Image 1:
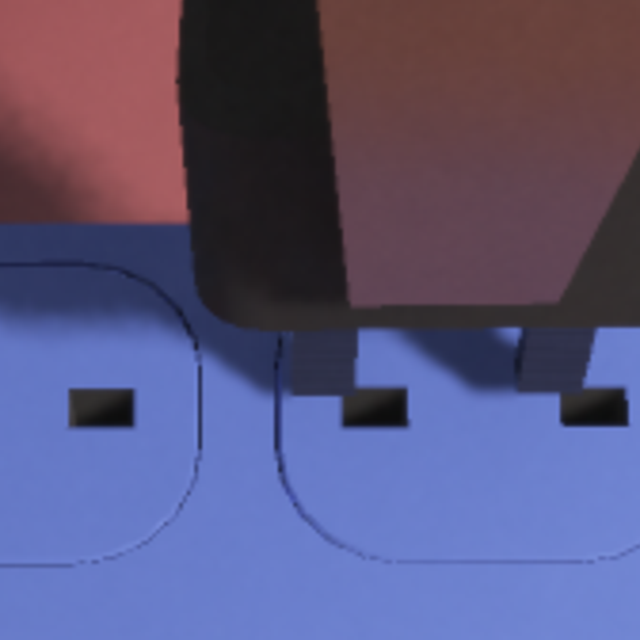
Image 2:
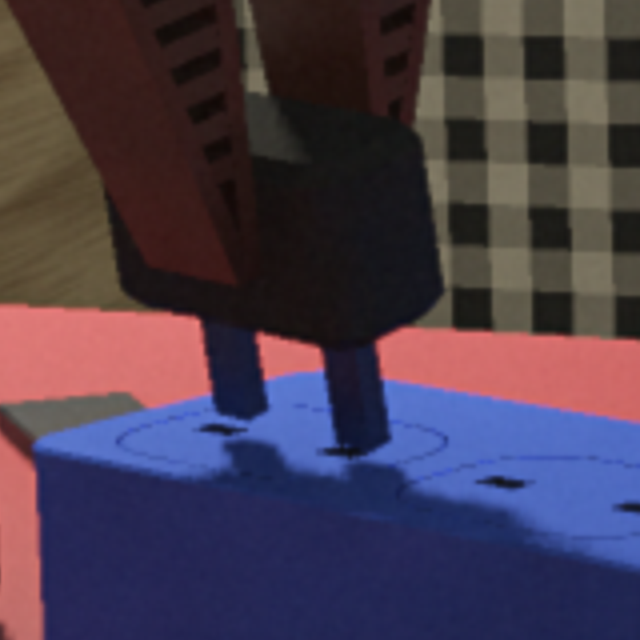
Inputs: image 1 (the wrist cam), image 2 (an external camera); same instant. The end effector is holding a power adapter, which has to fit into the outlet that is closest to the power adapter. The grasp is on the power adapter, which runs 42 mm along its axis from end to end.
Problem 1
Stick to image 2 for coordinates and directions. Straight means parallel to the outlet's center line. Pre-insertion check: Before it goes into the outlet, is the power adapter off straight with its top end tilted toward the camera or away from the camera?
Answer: Its top end is tilted 10° toward the camera.
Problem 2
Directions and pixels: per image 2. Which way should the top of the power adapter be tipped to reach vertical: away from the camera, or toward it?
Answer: away
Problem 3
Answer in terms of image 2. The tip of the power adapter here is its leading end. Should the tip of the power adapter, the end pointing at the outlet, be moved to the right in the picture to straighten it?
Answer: No
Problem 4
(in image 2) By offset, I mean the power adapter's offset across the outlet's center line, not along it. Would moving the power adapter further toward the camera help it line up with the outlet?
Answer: No
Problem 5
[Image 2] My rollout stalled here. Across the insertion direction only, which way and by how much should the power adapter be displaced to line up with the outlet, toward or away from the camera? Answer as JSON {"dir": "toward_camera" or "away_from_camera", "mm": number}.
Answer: {"dir": "away_from_camera", "mm": 5}
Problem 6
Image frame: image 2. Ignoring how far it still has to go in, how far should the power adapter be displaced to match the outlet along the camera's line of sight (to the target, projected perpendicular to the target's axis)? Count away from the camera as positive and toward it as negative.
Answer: +5 mm
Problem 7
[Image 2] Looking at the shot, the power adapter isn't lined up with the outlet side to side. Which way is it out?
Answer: Right
